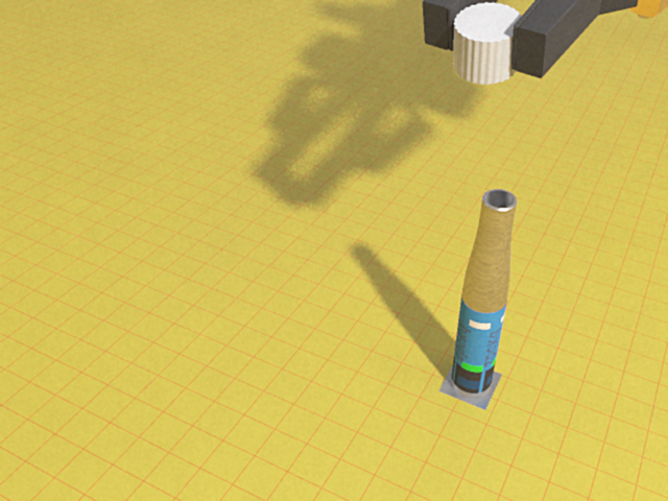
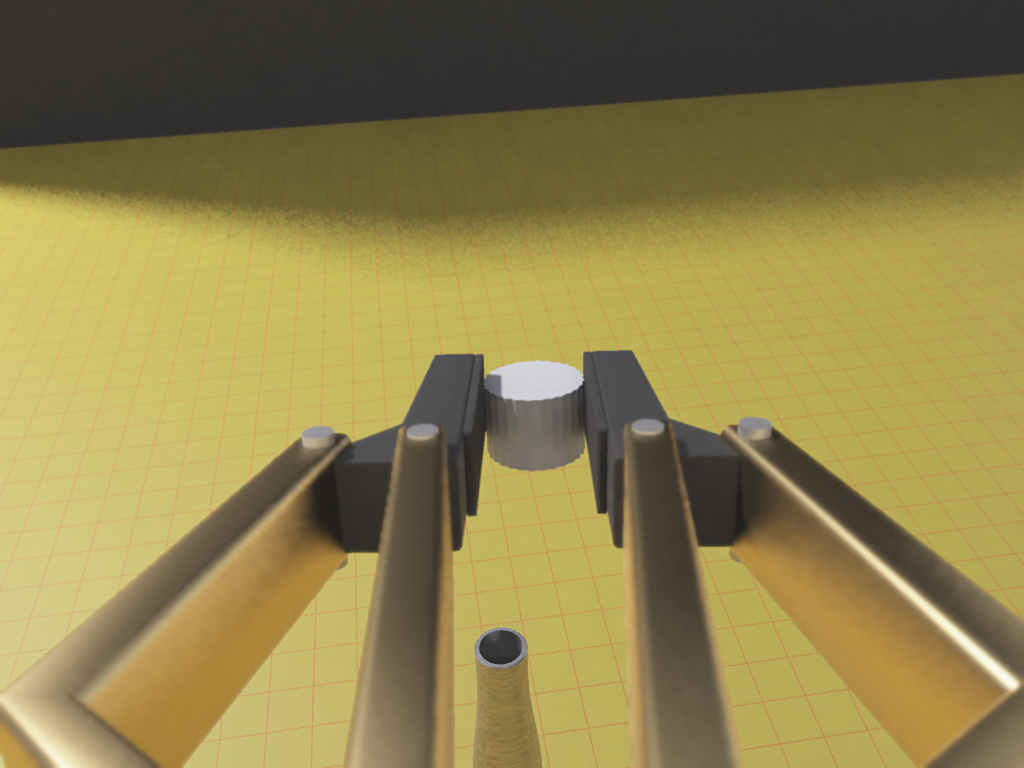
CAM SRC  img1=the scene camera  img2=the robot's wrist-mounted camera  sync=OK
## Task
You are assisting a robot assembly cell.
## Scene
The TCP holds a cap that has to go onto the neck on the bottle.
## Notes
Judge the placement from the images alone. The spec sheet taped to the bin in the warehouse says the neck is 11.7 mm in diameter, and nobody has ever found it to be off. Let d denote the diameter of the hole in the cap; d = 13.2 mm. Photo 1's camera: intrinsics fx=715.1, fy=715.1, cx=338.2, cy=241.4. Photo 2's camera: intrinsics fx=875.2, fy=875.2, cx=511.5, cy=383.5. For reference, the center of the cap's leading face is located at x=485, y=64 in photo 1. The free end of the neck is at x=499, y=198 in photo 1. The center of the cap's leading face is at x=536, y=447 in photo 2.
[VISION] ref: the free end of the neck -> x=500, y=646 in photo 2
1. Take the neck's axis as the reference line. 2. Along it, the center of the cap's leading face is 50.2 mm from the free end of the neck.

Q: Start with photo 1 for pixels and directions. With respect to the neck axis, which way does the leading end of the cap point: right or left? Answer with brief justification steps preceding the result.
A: Leading end at x=485, y=64
10 mm back along its center line: x=487, y=34
If it were straight, that would be at x=489, y=32
The difference has a component of 1.4 px left
At about 3.58 px/mm, that's 1.4 / 3.58 = 0.4 mm
Its back end leans asin(0.4 / 10) = 2° that way, so its leading end points right
=> Right
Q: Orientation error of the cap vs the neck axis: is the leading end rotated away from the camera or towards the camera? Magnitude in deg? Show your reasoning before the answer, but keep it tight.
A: If it were straight, the cap would be seen about 62° from end-on
It's seen about 53° from end-on
Its back end leans 62 - 53 = 9° towards the camera, so its leading end points away from the camera
=> 9° away
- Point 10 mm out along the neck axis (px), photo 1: x=503, y=175
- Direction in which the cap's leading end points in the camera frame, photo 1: [0.10, 0.64, 0.77]
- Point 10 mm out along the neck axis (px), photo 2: x=499, y=614
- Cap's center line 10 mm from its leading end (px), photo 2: x=534, y=400
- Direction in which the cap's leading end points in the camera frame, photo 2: [0.05, 0.92, 0.39]
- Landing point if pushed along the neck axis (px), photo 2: x=540, y=628
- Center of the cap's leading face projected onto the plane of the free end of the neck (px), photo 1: x=469, y=197
